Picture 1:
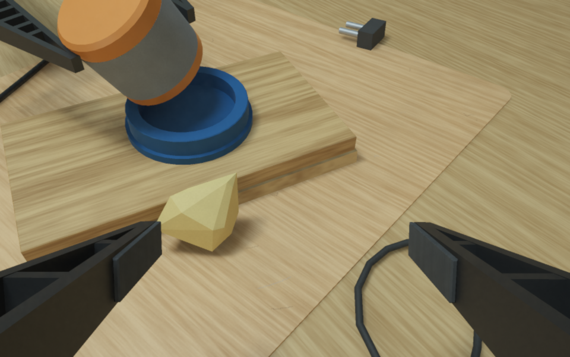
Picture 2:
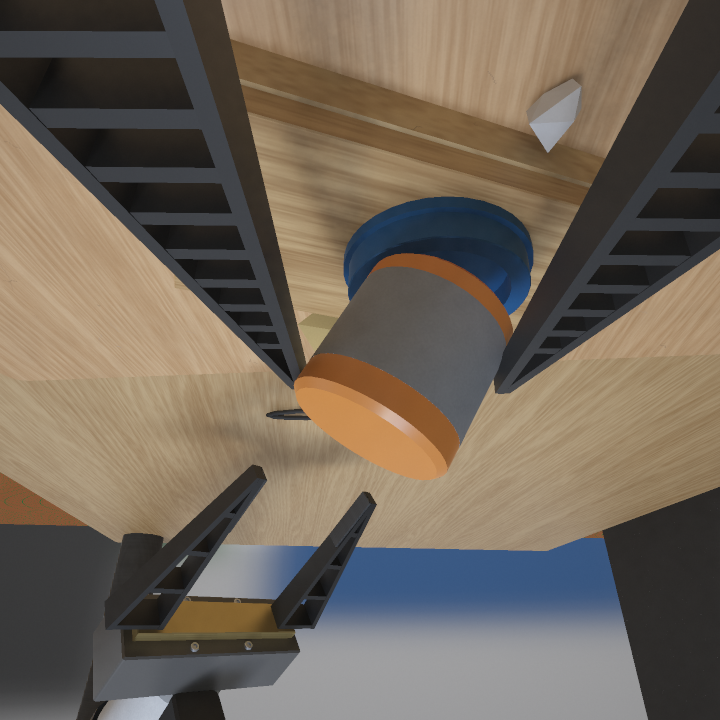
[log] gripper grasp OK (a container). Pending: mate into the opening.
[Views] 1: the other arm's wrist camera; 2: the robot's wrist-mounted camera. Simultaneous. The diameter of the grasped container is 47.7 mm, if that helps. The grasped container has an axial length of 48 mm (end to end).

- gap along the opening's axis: 13.9 mm
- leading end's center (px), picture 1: (162, 66)
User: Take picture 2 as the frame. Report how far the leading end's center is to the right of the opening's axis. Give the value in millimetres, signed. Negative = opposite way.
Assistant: 0.8
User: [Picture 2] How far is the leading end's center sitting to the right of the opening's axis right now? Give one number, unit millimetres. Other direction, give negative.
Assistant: 0.8
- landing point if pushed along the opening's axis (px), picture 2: (438, 270)
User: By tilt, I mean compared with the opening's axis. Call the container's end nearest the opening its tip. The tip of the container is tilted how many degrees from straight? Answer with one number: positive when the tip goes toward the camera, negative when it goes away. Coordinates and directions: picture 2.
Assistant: -6°
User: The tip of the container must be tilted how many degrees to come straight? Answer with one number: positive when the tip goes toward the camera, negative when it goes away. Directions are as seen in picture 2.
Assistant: +6°
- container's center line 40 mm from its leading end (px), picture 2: (377, 412)
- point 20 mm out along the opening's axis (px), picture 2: (439, 346)
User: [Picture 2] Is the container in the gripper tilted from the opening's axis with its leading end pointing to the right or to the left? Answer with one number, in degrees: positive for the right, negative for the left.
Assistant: 28
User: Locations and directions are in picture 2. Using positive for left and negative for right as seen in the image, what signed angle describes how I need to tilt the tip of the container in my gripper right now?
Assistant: 28°
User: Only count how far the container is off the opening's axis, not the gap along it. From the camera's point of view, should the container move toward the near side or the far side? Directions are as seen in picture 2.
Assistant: Toward the far side.
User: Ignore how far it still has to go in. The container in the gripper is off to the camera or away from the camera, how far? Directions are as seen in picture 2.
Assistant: To the camera, 15.2 mm.
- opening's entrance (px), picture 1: (187, 100)
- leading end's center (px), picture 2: (440, 306)
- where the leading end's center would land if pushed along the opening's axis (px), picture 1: (167, 88)
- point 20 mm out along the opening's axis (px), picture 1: (181, 67)
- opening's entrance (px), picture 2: (437, 296)
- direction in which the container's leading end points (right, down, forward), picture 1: [0.33, 0.37, 0.87]
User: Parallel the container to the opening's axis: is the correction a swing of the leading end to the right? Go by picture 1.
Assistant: no
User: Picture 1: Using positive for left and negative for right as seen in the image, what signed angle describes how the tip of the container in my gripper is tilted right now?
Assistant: -25°
